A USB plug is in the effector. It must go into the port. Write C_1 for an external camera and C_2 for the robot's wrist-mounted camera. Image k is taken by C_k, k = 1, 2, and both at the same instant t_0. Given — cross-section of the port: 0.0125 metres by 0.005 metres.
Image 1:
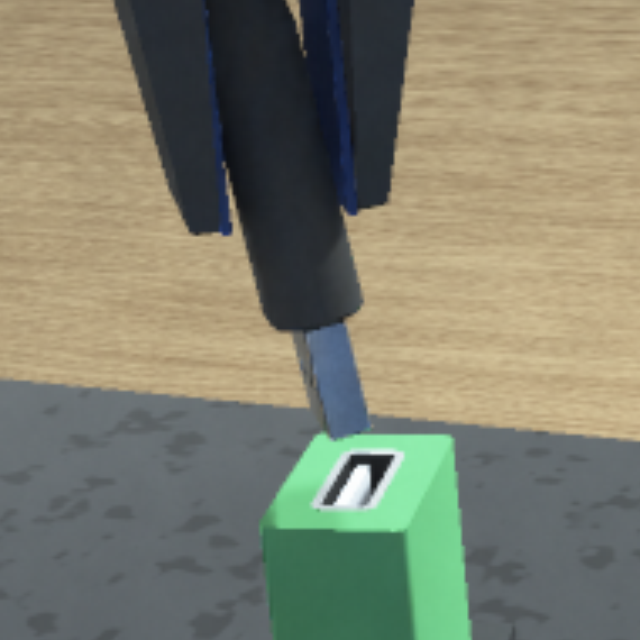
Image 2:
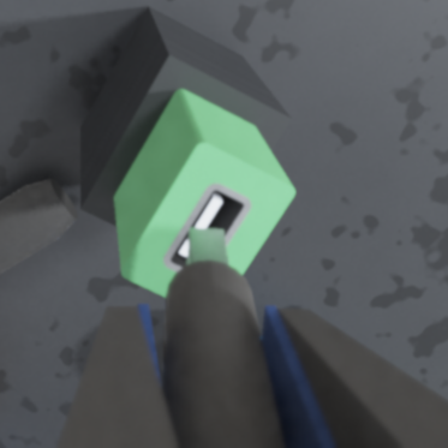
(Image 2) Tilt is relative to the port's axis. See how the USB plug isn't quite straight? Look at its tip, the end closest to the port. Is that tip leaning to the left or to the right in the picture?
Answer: Right

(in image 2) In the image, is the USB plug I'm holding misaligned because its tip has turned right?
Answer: Yes

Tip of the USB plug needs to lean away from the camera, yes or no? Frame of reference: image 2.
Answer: No

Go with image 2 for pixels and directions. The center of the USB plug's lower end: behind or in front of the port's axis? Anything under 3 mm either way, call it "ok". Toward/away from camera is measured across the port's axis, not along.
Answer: ok

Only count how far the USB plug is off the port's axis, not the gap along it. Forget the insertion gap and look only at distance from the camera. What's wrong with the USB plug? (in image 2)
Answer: Too far from the camera.

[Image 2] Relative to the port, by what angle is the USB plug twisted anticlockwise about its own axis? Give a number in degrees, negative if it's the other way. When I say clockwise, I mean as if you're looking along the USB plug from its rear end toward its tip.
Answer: 26.7

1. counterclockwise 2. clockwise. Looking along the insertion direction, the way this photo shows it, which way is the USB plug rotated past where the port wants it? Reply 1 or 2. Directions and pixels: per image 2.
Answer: 1
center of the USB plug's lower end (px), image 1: [340, 419]
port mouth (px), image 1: [358, 479]
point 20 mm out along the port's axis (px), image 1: [340, 300]
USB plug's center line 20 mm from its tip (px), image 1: [295, 236]
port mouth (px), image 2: [206, 232]
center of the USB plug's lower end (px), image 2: [203, 271]
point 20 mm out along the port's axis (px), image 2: [233, 313]
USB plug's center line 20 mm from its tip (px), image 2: [210, 351]
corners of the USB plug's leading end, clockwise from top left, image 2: [188, 226], [224, 228], [218, 315], [184, 312]
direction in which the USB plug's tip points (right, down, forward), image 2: [0.11, -0.20, 0.97]
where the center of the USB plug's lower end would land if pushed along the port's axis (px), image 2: [195, 242]
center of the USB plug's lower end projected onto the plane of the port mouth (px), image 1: [348, 488]
